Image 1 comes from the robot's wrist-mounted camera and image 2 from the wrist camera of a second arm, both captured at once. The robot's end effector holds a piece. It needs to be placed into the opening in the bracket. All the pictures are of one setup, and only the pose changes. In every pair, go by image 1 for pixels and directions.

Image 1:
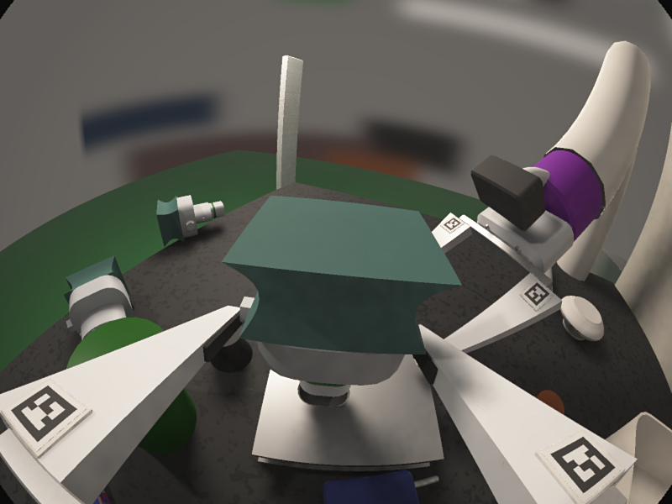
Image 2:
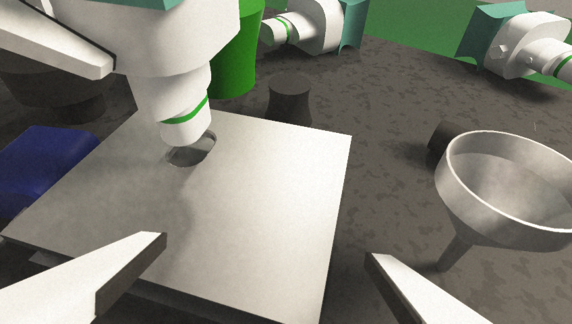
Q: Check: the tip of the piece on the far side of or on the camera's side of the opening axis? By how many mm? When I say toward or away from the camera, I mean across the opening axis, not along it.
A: 0.0 mm

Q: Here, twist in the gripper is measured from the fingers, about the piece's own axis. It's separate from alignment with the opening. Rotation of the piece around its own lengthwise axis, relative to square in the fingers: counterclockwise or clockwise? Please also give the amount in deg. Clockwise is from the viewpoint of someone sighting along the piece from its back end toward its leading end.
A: 0°

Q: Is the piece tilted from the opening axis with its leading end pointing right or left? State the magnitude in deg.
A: 0°

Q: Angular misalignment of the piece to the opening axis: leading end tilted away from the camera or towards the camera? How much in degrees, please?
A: 0°
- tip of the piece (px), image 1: x=325, y=382
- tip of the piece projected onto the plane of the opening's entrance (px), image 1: x=323, y=391

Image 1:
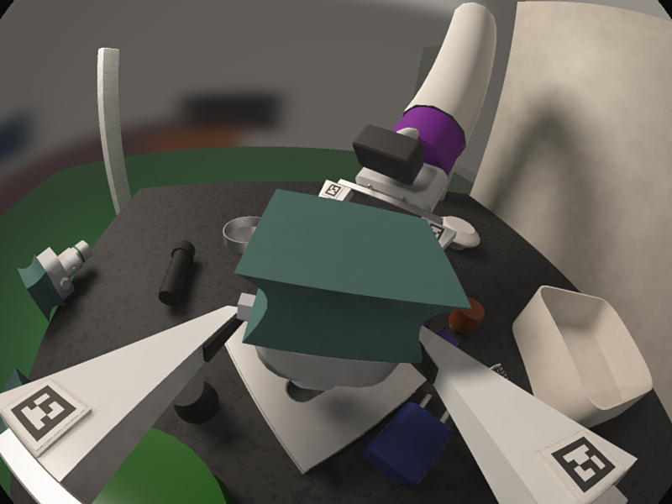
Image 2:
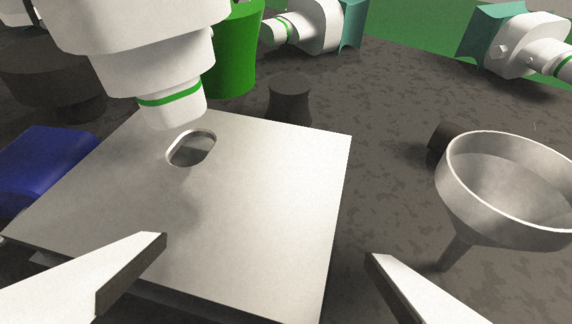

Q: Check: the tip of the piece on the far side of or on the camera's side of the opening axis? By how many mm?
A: camera's side, 2.6 mm

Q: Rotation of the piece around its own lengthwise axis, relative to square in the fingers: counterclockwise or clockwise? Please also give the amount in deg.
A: counterclockwise, 2°

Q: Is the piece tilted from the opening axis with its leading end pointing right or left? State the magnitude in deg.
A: left, 4°

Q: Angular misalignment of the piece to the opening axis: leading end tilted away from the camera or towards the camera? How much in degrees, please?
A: away, 1°
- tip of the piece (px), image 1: x=314, y=375
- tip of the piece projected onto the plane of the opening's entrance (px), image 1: x=311, y=388

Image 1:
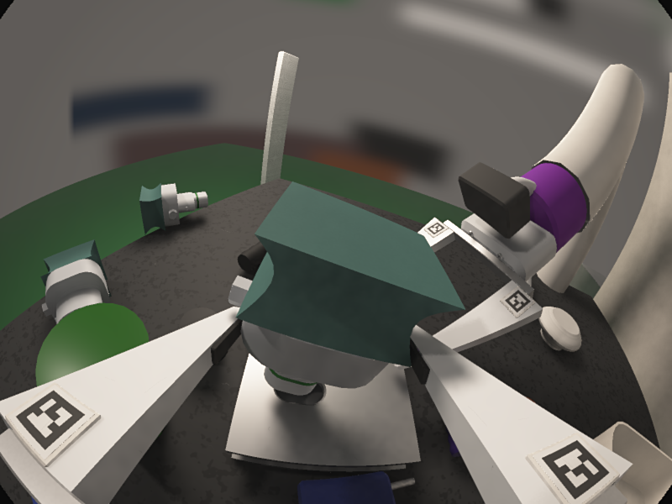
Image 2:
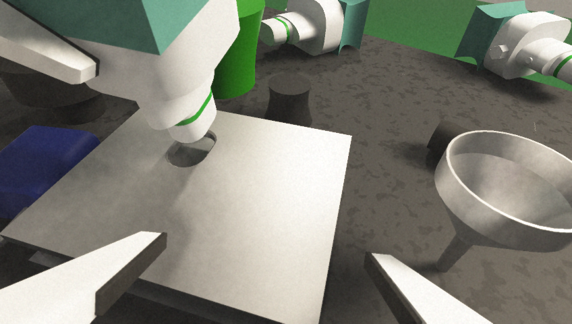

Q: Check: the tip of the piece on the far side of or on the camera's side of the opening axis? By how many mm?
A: camera's side, 0.4 mm

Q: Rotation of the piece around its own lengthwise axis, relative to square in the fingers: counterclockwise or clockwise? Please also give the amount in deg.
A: 0°

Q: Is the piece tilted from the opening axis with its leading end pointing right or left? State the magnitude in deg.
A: left, 12°

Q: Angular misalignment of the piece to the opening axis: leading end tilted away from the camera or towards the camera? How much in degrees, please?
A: towards, 1°
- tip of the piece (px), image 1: x=288, y=378
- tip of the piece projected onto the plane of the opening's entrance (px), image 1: x=288, y=387
